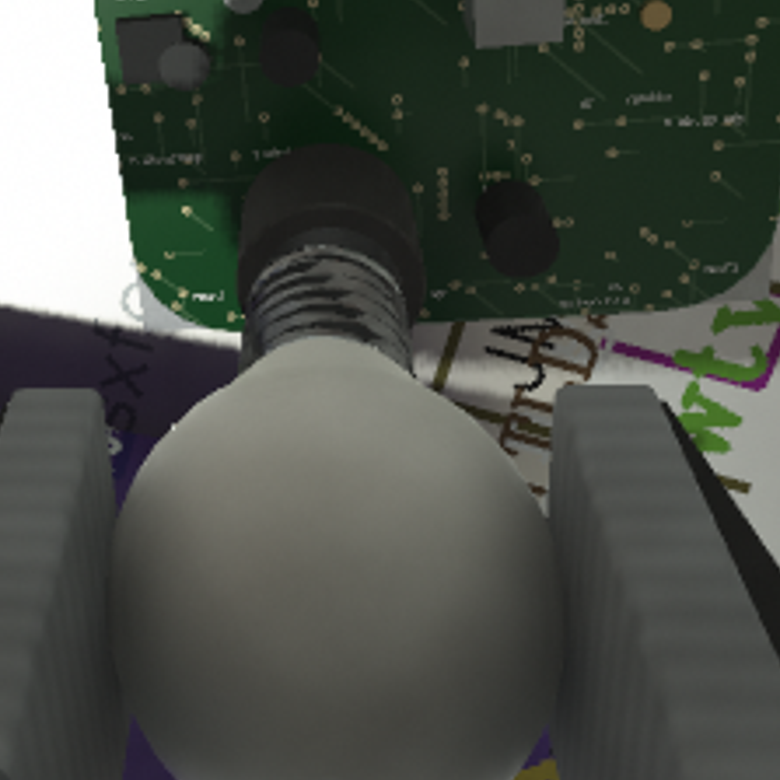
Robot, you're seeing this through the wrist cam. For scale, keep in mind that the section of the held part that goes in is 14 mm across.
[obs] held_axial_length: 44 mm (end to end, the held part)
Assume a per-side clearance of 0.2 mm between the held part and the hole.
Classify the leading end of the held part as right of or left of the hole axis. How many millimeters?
0.6 mm left
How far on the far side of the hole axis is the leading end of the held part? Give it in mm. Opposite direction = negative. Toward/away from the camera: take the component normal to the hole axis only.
-9.1
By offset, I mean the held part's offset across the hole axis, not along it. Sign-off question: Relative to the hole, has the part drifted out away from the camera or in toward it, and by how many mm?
In toward the camera, 9.1 mm
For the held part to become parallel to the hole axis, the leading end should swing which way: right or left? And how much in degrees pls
1 degree left
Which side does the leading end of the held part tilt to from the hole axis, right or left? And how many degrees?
1 degree right
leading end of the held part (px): (325, 311)
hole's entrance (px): (330, 289)
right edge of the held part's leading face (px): (404, 309)
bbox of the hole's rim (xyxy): [261, 227, 400, 347]
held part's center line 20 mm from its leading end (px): (328, 471)
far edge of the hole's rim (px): (333, 347)
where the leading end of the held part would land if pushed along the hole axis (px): (320, 211)
